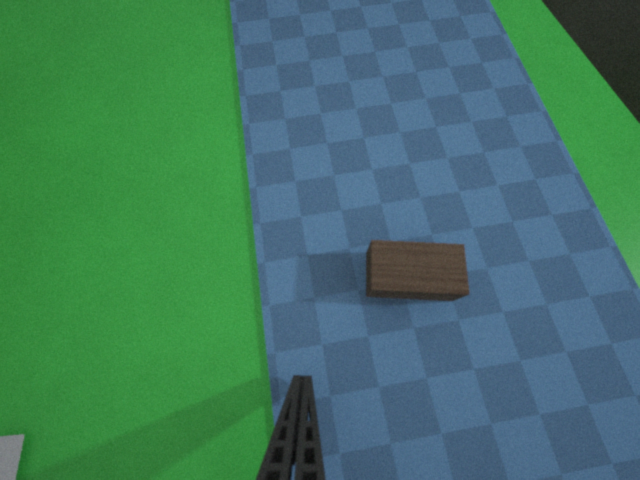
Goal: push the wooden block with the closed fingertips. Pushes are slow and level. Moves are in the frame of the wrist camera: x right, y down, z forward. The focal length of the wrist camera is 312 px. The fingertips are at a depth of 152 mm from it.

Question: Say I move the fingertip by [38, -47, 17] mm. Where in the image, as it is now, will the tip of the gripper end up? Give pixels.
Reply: [374, 279]

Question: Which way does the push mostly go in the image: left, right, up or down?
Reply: up

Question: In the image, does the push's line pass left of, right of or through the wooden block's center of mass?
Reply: Left of it

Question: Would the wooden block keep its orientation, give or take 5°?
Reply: No

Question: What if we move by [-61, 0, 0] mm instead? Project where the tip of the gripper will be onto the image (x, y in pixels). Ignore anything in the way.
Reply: [176, 381]
